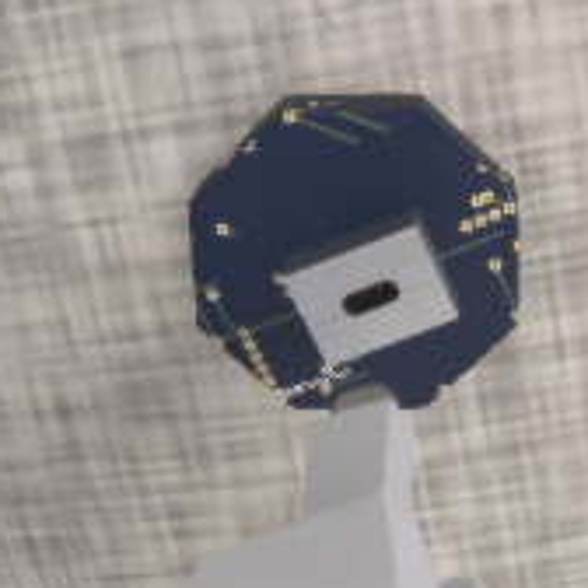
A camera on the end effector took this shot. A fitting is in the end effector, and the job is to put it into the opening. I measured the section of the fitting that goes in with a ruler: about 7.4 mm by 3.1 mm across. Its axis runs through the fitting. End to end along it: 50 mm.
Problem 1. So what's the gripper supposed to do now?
Tilt the fitting's rear end 16° to the near side, pivoting on its tip. Then guide it straight in.
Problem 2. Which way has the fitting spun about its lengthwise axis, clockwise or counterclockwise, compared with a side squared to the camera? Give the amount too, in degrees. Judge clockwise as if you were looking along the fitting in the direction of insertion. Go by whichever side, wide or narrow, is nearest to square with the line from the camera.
27° counterclockwise
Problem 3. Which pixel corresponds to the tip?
(364, 394)
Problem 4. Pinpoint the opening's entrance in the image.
(370, 298)
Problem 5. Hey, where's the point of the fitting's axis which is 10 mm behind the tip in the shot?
(359, 461)
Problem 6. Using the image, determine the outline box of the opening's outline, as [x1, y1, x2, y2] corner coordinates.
[342, 280, 399, 316]
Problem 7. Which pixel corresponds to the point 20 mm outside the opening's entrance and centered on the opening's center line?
(366, 371)
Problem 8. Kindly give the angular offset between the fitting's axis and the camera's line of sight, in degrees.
45
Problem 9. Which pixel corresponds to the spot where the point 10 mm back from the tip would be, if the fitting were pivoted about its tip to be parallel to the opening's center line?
(361, 441)
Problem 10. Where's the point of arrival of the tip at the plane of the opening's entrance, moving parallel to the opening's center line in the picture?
(370, 298)
